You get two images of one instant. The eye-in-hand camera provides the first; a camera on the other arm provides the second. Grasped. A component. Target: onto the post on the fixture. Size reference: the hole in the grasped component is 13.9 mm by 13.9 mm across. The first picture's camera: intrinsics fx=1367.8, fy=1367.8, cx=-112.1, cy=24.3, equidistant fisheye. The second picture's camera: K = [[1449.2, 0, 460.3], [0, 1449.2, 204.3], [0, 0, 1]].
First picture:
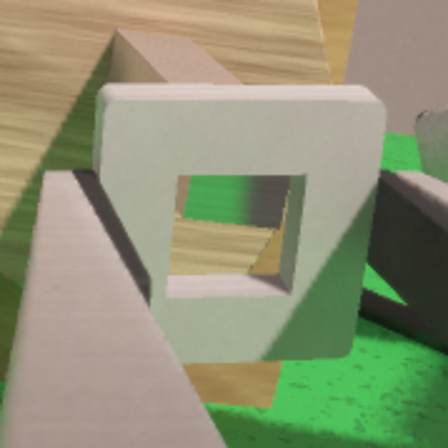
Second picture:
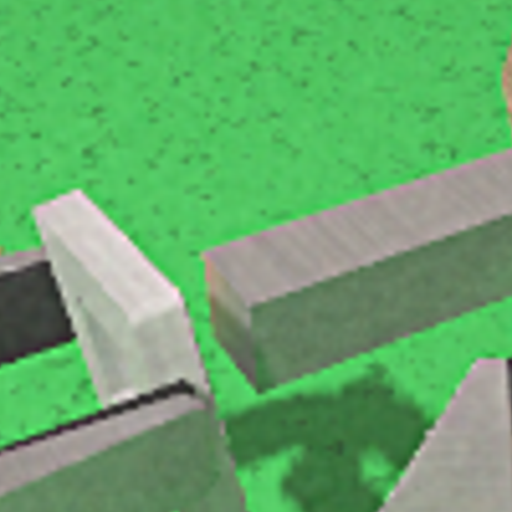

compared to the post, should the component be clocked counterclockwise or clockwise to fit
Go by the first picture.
clockwise
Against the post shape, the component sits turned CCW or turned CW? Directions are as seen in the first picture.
CCW
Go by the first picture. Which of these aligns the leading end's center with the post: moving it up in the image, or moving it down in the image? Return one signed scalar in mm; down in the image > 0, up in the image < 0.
-3
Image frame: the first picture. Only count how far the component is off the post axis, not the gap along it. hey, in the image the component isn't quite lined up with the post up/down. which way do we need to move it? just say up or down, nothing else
up
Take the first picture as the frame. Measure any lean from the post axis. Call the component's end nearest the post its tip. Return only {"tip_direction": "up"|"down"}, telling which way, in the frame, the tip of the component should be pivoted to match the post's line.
{"tip_direction": "down"}
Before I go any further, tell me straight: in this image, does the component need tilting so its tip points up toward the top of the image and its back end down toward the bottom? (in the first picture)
No
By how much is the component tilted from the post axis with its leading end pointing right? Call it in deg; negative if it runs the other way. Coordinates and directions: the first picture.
-0.4
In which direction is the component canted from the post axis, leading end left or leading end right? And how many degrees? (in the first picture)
Left, 0.4 degrees
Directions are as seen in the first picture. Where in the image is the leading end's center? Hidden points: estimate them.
[224, 216]
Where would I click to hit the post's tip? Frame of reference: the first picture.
[241, 174]
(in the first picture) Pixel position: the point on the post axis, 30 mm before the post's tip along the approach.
[319, 260]
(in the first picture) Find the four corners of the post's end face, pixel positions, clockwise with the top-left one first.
[201, 117], [300, 130], [280, 229], [182, 218]
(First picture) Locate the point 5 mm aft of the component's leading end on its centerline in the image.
[235, 235]
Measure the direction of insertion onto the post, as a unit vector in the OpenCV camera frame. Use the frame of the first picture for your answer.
[0.01, -0.16, 0.99]
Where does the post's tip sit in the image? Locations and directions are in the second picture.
[230, 322]
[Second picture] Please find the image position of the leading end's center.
[164, 352]
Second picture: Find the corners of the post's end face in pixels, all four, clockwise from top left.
[202, 250], [249, 306], [258, 394], [212, 336]
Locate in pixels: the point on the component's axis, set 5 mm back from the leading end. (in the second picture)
[120, 372]
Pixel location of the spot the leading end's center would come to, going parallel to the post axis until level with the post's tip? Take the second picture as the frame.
[221, 331]
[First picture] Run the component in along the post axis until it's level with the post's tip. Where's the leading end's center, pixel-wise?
[211, 198]
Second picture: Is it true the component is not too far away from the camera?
No
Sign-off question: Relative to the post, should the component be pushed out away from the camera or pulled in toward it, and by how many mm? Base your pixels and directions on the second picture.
In toward the camera, 4 mm
